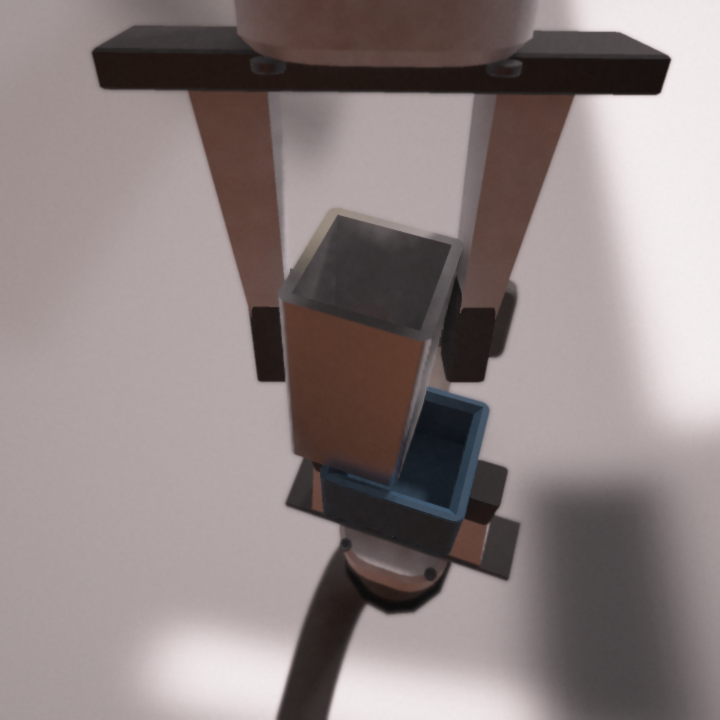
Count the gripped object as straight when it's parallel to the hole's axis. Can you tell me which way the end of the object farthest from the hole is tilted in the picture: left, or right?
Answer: Right
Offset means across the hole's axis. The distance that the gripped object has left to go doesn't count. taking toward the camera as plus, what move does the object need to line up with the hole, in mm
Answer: +2.5 mm
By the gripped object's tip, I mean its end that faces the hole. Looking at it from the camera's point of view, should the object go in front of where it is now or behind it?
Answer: front
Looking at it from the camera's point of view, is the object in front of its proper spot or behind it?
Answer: behind
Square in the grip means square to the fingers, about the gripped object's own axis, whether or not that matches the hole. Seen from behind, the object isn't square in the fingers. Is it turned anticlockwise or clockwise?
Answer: clockwise
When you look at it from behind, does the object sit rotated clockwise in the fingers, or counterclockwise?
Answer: clockwise
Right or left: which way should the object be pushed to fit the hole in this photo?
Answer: It should be pushed to the right.
